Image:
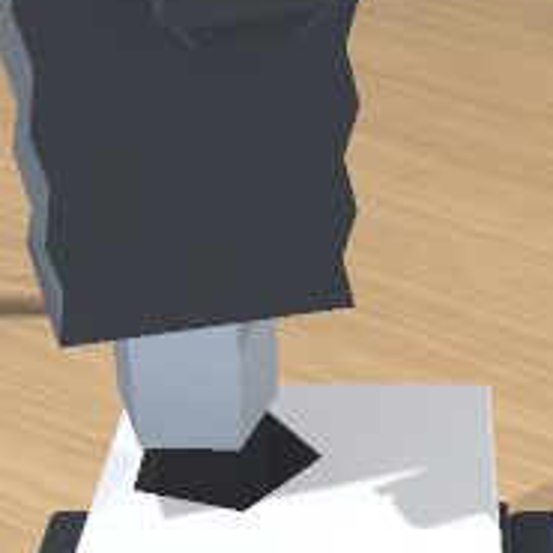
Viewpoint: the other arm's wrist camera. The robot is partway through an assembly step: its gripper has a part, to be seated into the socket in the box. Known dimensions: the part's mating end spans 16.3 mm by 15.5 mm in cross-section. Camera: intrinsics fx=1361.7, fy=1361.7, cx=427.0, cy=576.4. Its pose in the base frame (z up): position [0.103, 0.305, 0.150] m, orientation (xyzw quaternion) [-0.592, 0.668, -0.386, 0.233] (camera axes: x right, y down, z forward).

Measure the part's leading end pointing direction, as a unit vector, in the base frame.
[0.05, -0.10, -0.99]
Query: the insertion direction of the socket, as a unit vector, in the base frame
[0.00, -0.15, -0.99]
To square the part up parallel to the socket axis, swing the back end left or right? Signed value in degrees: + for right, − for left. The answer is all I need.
-3
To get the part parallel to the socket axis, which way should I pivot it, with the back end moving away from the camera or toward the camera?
away
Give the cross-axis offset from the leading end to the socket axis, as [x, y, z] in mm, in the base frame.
[-0.5, -2.1, 0.3]
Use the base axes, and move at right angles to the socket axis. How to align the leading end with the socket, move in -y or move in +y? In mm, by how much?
-y, 2 mm
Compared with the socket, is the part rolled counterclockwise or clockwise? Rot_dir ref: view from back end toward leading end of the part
counterclockwise
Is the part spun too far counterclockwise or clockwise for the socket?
Counterclockwise
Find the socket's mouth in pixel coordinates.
(223, 456)
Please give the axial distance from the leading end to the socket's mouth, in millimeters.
5 mm
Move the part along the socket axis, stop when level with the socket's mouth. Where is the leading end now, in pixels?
(202, 456)
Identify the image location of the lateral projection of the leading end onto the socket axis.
(218, 411)
